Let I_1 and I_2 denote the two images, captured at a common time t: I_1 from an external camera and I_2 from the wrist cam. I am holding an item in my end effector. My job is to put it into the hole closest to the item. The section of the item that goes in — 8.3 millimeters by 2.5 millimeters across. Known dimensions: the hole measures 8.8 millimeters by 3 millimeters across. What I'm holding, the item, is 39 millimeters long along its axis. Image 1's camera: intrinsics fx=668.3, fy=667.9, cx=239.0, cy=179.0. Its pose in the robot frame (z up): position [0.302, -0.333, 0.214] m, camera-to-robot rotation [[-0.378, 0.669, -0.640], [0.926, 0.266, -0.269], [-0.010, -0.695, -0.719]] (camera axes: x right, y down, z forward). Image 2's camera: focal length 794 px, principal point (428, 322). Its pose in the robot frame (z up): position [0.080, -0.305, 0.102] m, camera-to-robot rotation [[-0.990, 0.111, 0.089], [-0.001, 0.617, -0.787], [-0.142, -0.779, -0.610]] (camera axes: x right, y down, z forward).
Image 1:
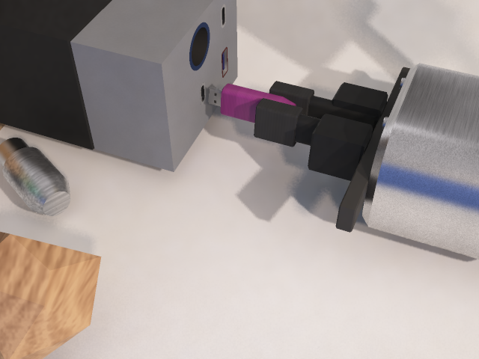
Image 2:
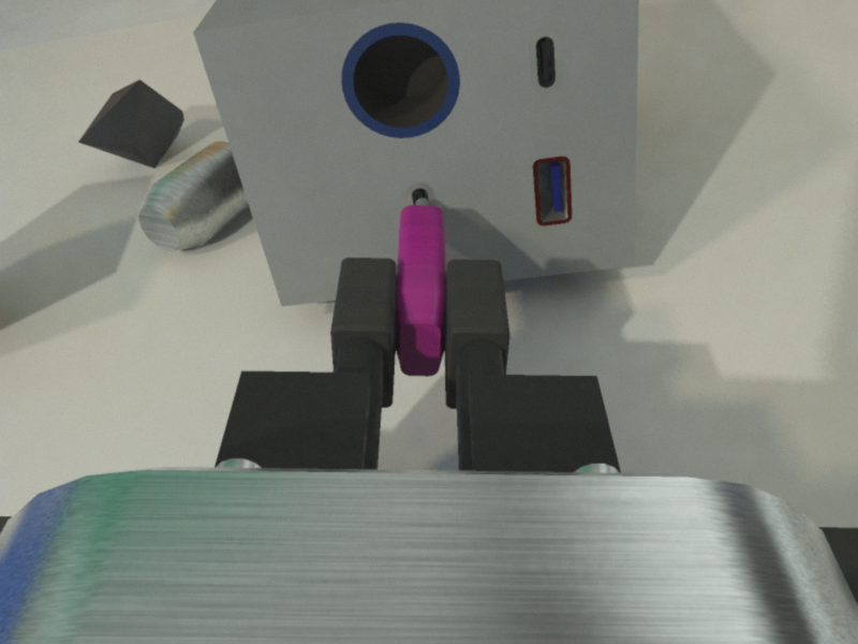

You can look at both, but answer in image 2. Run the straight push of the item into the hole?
No. Turn the item 9° anticlockwise, as seen from its back end. Then push it straight in.
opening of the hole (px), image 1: (202, 93)
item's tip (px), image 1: (209, 95)
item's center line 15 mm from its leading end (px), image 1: (240, 103)
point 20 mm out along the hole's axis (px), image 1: (244, 104)
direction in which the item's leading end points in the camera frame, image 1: [-0.93, -0.27, 0.27]
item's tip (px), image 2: (422, 216)
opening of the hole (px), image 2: (422, 208)
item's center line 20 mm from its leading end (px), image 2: (421, 277)
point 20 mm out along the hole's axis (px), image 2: (421, 267)
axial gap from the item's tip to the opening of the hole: 3.3 mm
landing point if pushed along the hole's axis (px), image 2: (422, 208)
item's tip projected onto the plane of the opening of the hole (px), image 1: (202, 93)
